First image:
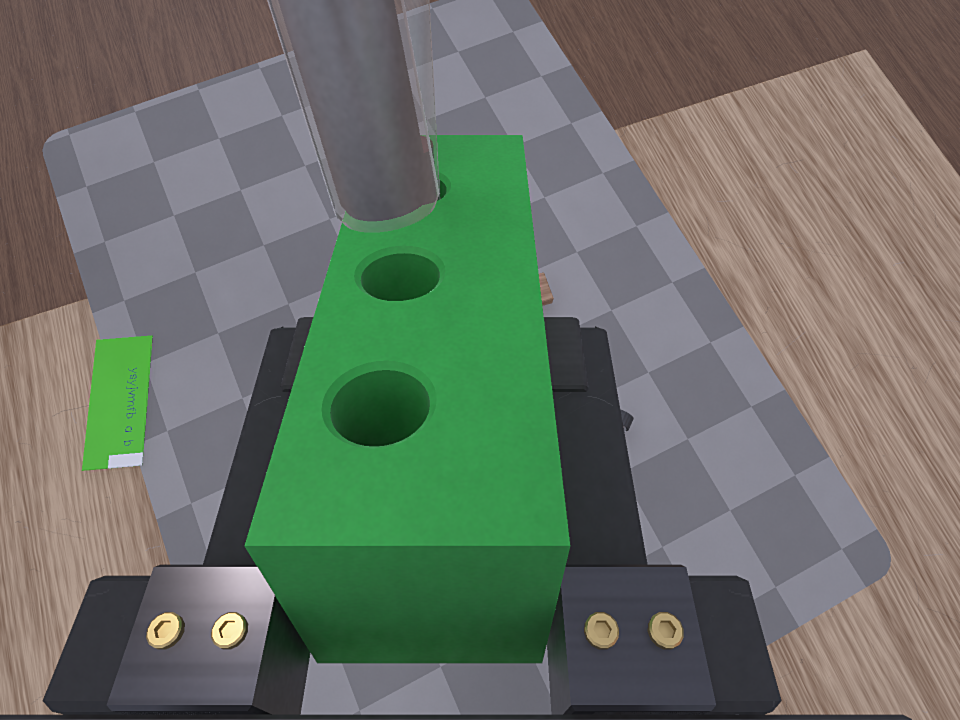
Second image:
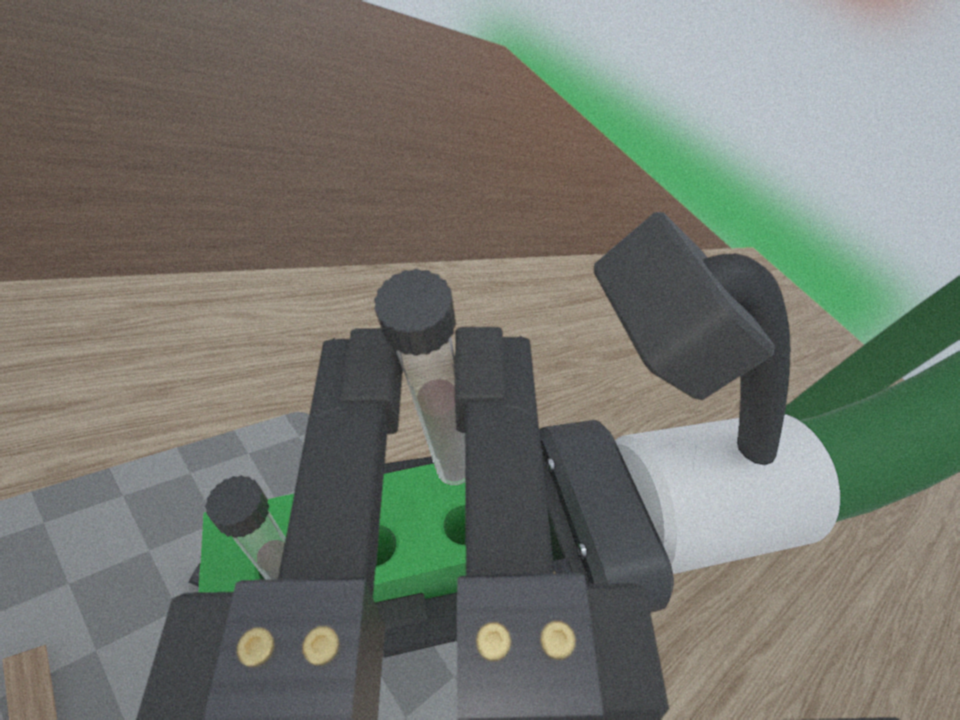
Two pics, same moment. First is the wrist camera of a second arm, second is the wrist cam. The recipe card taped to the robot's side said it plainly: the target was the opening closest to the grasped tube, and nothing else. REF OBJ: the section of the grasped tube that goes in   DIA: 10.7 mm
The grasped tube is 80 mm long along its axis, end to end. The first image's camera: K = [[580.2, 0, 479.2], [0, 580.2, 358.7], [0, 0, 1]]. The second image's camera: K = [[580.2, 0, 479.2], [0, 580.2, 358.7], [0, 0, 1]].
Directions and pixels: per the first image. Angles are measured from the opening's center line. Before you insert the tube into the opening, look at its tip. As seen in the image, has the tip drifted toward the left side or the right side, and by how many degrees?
The right side, 6 degrees

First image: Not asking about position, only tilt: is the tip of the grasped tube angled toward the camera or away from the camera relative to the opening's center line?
toward

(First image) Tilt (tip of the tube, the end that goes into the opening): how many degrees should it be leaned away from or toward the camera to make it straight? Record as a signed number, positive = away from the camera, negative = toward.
7°

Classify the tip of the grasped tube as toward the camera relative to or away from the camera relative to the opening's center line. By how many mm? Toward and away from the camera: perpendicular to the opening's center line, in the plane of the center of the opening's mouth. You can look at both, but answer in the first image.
0.3 mm away

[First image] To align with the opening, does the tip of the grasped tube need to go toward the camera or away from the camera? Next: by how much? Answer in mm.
0.3 mm toward
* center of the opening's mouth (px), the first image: (379,401)
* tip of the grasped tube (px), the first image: (389,209)
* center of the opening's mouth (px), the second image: (464,523)
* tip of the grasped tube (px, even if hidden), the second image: (455,468)
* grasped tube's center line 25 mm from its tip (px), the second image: (446,432)
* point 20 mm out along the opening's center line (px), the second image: (463,494)
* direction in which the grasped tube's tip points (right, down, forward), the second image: [0.05, 0.52, 0.85]
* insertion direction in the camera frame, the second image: [-0.01, 0.64, 0.77]
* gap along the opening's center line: 28.7 mm
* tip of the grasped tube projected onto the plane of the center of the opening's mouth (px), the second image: (457,511)
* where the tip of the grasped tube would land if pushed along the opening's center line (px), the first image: (412,394)
